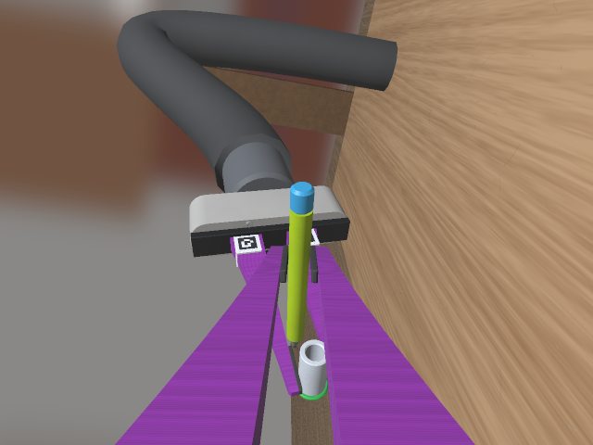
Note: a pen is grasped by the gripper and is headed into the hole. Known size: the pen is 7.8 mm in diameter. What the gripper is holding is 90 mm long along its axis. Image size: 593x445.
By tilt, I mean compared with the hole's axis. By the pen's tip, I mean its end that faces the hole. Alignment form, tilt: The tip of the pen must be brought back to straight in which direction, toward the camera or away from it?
The tip must be brought back 4° toward the camera.

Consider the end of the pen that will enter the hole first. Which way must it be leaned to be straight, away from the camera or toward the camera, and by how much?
Toward the camera, 4°

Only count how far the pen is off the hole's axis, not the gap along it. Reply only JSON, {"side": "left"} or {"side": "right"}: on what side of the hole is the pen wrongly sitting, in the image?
{"side": "left"}

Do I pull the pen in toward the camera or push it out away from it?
Pull it in toward the camera, 1 mm.

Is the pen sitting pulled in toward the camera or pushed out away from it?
Pushed out away from the camera, 1 mm.

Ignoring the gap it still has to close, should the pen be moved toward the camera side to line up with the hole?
Yes
